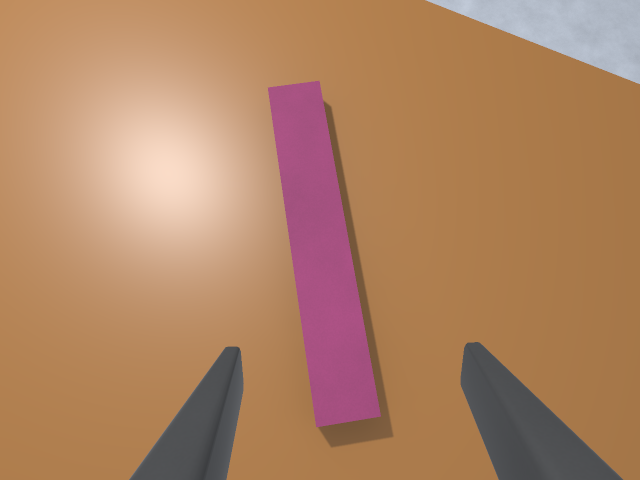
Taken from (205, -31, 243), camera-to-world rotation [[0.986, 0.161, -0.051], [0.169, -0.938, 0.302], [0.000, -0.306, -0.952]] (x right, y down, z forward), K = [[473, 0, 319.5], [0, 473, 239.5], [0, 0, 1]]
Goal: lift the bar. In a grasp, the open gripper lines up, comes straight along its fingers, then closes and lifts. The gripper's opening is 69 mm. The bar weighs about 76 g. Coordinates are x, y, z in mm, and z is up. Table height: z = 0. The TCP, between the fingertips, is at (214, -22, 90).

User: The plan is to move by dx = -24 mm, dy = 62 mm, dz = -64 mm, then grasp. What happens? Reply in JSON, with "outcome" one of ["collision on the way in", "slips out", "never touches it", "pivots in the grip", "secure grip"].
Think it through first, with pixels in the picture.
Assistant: Open fingertips: (242, 235) and (384, 233)
Their height above the table: 26 mm
Way in: clear.
Between the pads: nothing. They close 7 mm short of it.
Answer: {"outcome": "never touches it"}
